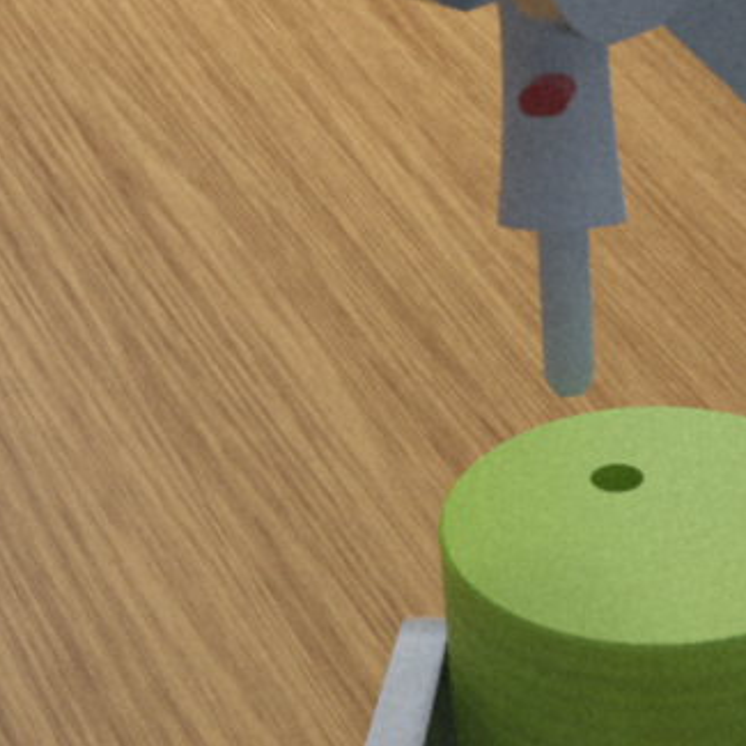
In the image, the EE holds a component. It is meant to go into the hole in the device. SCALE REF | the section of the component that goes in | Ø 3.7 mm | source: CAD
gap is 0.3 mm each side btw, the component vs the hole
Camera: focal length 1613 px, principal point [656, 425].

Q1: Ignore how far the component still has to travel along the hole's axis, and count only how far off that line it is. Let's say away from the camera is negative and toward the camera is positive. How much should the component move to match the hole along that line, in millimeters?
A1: -3.9 mm
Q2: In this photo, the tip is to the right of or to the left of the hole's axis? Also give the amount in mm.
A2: 3.3 mm left
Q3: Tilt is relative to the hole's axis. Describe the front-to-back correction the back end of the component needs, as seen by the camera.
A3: Leaning toward the camera
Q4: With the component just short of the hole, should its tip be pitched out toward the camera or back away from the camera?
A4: Back away from the camera
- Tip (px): [569, 392]
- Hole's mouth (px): [617, 477]
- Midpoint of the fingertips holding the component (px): [541, 14]
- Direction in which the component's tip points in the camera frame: [0.03, 0.96, 0.28]
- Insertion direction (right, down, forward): [0.00, 0.86, 0.51]
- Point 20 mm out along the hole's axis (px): [613, 237]
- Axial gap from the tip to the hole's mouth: 9.7 mm
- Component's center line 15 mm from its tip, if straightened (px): [563, 196]
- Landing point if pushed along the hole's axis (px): [573, 506]
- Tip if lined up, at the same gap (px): [615, 366]
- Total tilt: 14°
